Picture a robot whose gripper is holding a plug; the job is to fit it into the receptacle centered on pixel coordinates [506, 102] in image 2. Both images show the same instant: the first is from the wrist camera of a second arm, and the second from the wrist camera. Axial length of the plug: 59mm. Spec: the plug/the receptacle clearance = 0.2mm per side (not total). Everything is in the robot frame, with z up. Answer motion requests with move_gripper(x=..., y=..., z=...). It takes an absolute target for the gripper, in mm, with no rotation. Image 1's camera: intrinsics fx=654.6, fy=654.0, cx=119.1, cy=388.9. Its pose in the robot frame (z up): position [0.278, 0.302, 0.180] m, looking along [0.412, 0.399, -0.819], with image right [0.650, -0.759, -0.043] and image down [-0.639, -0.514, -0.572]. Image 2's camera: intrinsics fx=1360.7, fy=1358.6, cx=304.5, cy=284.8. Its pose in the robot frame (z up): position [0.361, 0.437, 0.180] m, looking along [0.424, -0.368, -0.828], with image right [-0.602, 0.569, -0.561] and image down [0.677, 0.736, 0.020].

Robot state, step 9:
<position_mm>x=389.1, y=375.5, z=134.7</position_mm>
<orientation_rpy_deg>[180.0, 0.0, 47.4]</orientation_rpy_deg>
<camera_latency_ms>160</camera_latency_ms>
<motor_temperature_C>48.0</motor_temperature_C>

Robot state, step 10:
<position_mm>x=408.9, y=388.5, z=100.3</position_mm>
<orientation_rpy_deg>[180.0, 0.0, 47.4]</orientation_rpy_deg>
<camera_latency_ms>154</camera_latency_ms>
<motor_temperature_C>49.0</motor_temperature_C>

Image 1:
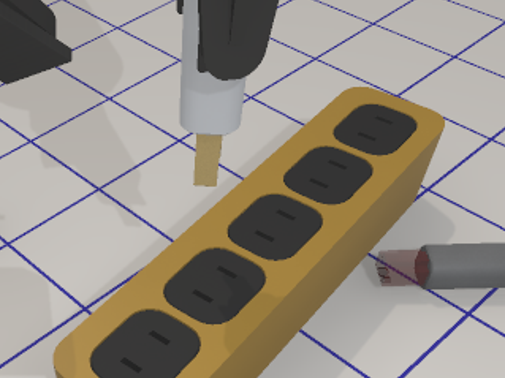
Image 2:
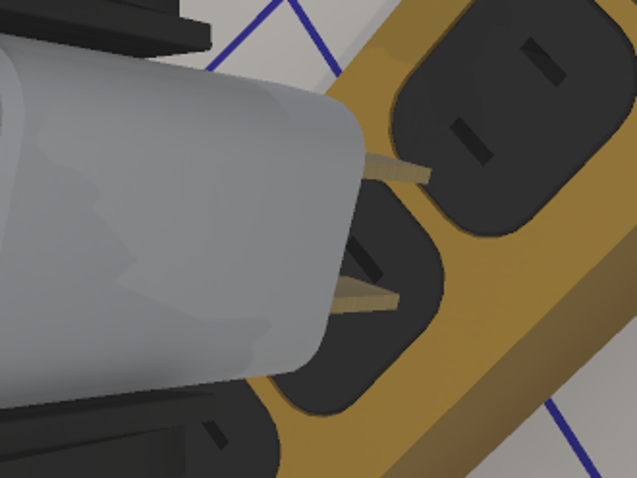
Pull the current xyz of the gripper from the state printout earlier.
x=408.9, y=388.5, z=100.3
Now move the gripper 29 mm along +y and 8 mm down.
move_gripper(x=408.9, y=417.5, z=92.3)
